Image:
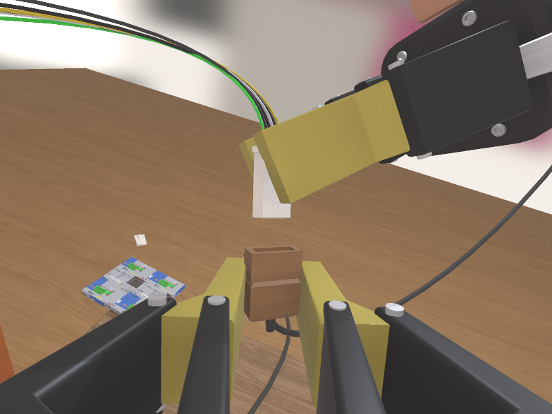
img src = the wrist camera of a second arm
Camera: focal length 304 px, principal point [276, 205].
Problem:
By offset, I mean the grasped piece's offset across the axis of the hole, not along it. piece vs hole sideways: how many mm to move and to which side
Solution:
1.0 mm, right
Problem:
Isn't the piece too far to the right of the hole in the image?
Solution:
No
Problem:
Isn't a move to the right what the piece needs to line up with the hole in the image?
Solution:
Yes
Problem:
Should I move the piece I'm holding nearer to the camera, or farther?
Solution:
I should move it farther.
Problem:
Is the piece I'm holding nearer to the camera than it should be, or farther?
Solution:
It's nearer than it should be.
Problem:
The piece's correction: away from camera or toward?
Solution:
Away from the camera.
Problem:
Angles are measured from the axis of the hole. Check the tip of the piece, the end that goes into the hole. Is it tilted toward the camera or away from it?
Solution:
Toward the camera
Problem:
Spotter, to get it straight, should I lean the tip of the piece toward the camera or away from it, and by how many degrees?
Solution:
Away from the camera, 7.4°
